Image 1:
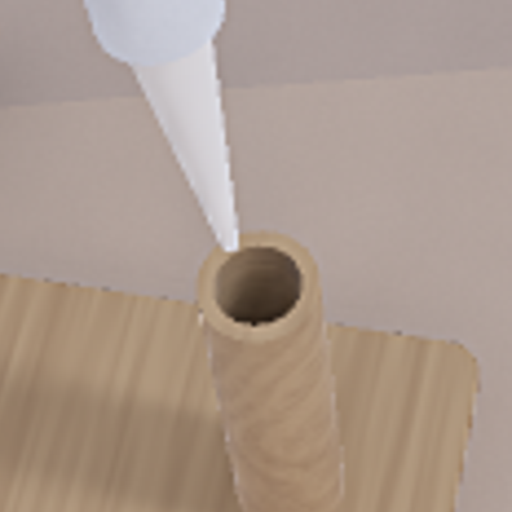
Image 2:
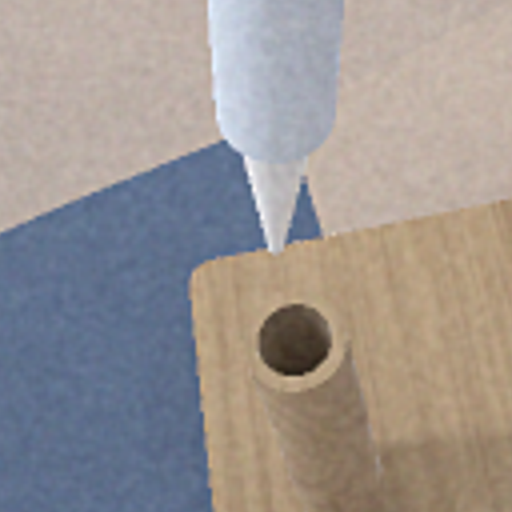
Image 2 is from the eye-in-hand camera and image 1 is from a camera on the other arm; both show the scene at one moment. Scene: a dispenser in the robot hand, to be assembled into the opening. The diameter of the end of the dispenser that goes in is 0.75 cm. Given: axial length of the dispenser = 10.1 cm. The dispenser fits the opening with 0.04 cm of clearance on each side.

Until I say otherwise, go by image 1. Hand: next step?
Tilt the dispenser's upper end 4.4° right and 9.5° towards the camera, pivoting on its tip. Shift the dispenser 2 mm right and 3 mm away from the camera. Then push it straight in.
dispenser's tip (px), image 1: (230, 245)
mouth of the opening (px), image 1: (257, 285)
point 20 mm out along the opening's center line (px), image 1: (240, 179)
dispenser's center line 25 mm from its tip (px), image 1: (174, 61)
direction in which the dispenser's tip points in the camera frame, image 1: [0.09, 0.68, 0.73]
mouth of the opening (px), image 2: (294, 339)
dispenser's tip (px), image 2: (276, 247)
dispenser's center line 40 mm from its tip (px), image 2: (276, 54)
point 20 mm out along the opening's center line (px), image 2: (266, 251)
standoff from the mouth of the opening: 14 mm
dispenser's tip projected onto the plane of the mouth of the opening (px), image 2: (294, 309)
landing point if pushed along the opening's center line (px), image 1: (243, 318)
